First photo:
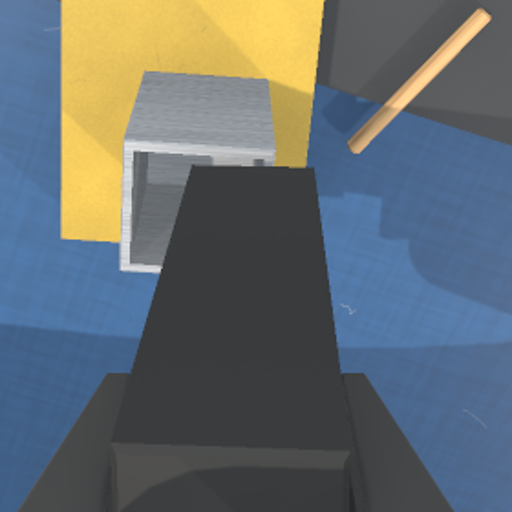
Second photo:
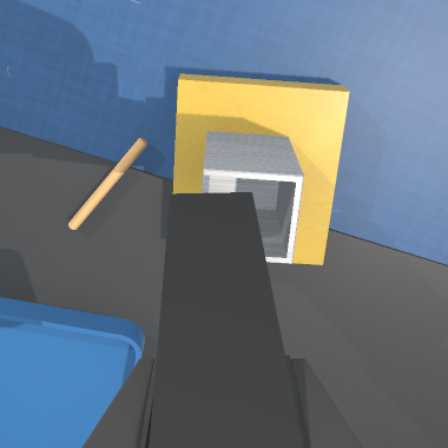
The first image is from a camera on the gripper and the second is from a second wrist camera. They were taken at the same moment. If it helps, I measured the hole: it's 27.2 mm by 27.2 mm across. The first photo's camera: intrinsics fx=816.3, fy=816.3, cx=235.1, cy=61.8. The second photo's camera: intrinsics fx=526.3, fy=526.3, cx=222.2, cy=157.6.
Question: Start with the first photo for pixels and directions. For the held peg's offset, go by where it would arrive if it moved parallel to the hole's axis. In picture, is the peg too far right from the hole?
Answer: Yes

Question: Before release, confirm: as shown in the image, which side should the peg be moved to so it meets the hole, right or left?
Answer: Left

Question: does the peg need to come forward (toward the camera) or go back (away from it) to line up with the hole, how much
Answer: back, 0.9 mm

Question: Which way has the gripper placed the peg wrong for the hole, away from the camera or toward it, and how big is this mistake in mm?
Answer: Toward the camera, 0.9 mm.

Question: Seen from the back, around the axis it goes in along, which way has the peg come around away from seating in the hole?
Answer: Counterclockwise

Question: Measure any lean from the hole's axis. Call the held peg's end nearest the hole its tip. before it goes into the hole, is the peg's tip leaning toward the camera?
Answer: no

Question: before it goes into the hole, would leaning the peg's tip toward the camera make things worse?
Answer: no

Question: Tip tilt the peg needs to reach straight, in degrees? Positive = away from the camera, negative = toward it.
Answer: -6°

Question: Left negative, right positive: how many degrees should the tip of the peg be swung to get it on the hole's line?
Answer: -3°

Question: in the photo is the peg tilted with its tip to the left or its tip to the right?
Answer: right
